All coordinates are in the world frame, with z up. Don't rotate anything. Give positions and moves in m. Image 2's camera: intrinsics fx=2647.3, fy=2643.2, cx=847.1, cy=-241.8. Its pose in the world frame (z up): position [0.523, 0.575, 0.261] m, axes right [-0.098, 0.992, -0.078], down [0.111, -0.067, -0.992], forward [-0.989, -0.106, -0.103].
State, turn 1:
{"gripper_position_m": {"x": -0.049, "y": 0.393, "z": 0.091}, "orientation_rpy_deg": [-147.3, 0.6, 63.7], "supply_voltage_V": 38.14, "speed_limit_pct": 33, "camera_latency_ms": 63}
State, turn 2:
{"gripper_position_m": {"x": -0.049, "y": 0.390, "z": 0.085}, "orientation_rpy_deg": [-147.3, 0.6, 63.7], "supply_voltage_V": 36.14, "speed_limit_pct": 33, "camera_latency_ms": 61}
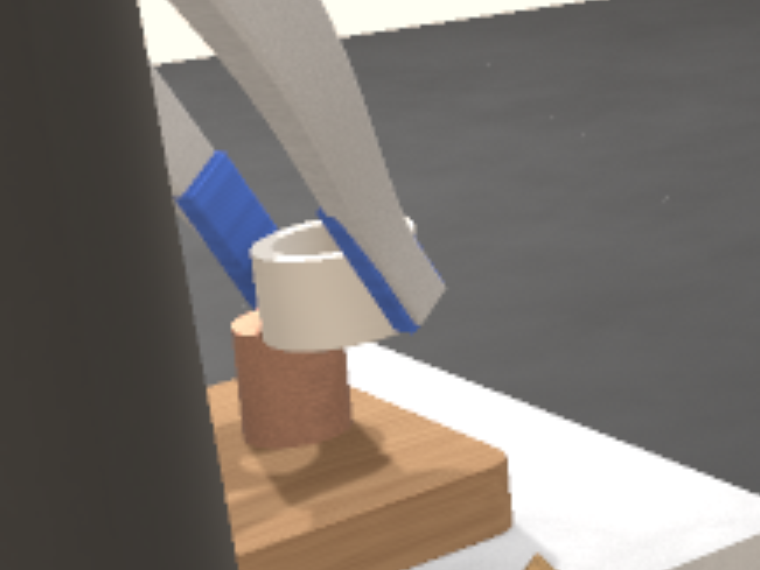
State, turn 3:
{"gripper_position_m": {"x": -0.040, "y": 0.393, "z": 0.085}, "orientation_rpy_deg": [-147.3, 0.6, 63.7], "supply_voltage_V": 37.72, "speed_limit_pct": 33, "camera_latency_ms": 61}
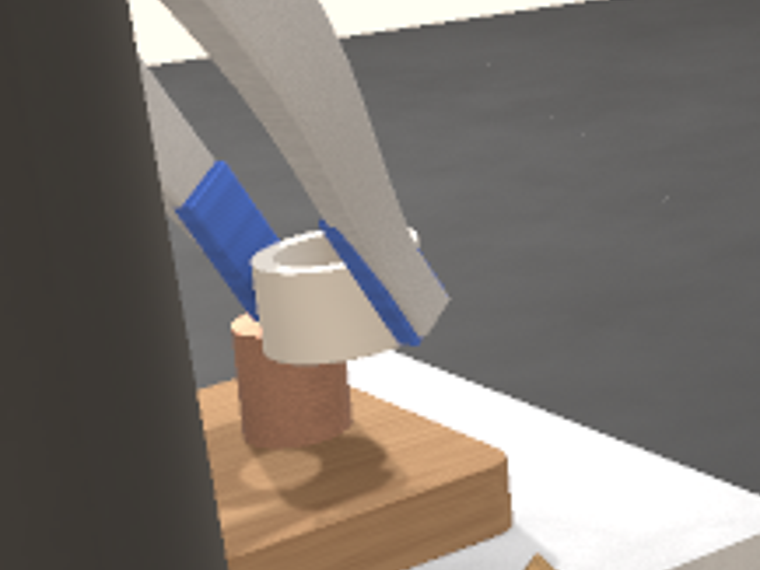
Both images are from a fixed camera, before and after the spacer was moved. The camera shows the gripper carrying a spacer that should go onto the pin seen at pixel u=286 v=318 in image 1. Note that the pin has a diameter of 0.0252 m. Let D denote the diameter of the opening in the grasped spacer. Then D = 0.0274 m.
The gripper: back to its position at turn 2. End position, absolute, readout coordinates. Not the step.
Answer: {"x": -0.049, "y": 0.390, "z": 0.085}
